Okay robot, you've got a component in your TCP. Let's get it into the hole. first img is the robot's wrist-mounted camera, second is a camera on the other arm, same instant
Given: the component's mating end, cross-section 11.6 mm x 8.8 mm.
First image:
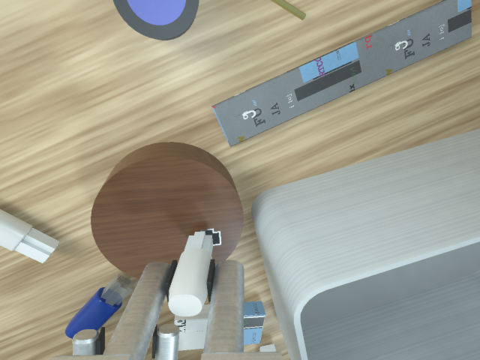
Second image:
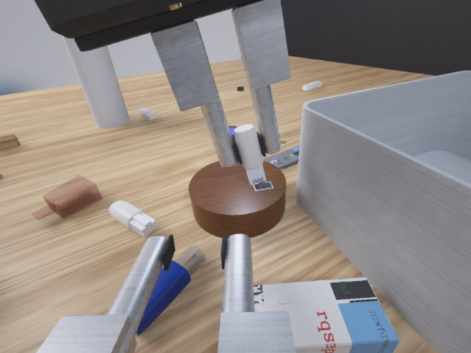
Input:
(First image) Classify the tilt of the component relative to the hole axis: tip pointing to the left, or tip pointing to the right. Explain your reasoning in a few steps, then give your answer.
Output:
Tip at [201, 240]
30 mm back along its center line: [190, 282]
If it were straight, that would be at [204, 283]
The difference has a component of 13.6 px to the left
At about 2.47 px/mm, that's 13.6 / 2.47 = 5.5 mm
Its back end leans asin(5.5 / 30) = 11° that way, so its tip points to the right
=> right

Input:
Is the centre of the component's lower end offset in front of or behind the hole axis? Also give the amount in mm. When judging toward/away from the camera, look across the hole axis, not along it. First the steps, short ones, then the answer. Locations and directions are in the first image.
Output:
The first image: tip at [201, 240], hole at [207, 239]
The second image: tip at [257, 180], hole at [263, 186]
Let g be the gap along the axis, d the offset away from the first image's camera, and s the offset to the right in the first image
s ≈ -3.4 mm
In the first image it looks 0.0 mm out along the axis: 0.59 g + 0.81 d + 0.02 s = 0.0
In the second image it looks 3.9 mm out along the axis: 0.8 g - 0.58 d + 0.15 s = 3.9
Solving: g = 3.6 mm, d = -2.6 mm
=> in front, 2.6 mm

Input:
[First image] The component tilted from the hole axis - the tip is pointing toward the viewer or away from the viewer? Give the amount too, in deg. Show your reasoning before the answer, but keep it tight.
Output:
Tip at [201, 240]
30 mm back along its center line: [190, 282]
If it were straight, that would be at [204, 283]
The difference has a component of 2.5 px toward the viewer
At about 1.85 px/mm, that's 2.5 / 1.85 = 1.4 mm
Its back end leans asin(1.4 / 30) = 3° that way, so its tip points away from the viewer
=> away, 3°

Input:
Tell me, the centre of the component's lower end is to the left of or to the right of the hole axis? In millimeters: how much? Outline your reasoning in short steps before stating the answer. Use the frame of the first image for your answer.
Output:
Tip at [201, 240], hole at [207, 239]
Gap along the axis ≈ 3.7 mm
Pushed straight in, it lands at [200, 236]
Its miss has a component of 6.7 px to the left
Scale that way ≈ 1.94 px/mm
Offset = 6.7 / 1.94 = 3.5 mm
=> left, 3.5 mm
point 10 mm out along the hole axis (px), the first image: [209, 251]
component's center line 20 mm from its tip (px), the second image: [251, 157]
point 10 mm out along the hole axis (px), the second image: [262, 174]
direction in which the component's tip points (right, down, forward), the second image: [0.25, 0.83, 0.50]
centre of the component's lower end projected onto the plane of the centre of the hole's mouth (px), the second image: [257, 184]

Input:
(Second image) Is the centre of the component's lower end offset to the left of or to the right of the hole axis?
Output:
left

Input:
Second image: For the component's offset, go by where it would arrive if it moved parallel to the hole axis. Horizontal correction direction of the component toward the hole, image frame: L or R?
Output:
R
